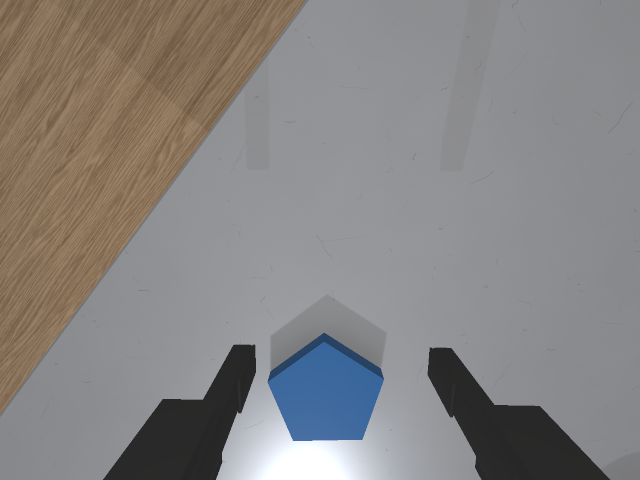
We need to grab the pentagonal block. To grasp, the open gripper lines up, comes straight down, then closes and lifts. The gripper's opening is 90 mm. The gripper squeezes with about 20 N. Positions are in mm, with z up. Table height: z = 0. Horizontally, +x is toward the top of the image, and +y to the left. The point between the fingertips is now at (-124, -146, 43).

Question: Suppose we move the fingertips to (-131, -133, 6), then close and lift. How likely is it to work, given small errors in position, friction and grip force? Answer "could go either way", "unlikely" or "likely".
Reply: unlikely

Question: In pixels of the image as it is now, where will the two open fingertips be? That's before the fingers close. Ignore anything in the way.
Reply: (247, 336) and (388, 338)

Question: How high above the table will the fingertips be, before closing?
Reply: 6 mm

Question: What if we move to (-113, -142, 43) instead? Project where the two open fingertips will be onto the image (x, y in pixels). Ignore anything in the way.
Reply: (247, 337) and (422, 339)

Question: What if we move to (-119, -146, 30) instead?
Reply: (260, 335) and (421, 338)
